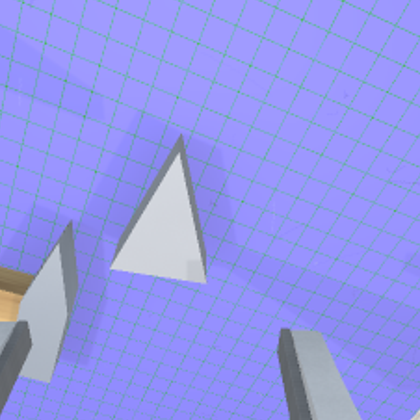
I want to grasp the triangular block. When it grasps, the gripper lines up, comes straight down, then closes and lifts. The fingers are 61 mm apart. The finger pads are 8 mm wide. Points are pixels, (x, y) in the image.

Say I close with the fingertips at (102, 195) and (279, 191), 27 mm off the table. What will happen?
A finger catches its edge, and pushes it aside.
